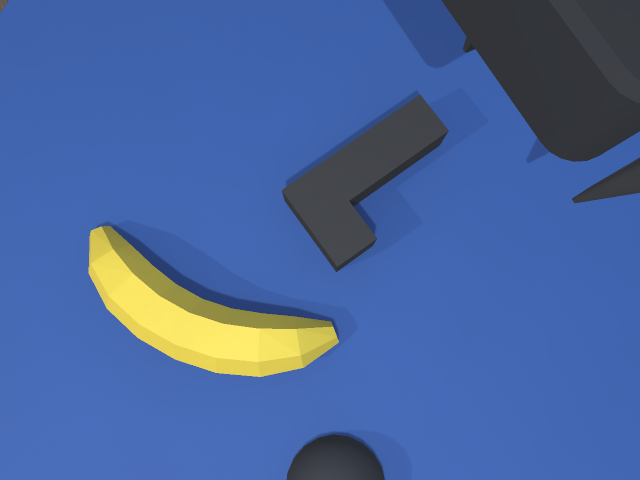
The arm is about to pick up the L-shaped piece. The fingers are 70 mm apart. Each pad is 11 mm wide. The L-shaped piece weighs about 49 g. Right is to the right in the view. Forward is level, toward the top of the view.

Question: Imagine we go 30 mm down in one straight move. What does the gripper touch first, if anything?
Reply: Nothing
